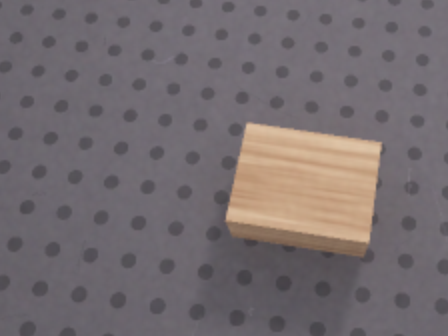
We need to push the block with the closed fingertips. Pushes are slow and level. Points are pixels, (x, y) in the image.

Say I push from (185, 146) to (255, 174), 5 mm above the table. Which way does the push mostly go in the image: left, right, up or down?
right

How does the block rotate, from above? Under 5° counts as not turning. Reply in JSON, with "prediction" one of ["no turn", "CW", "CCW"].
{"prediction": "no turn"}
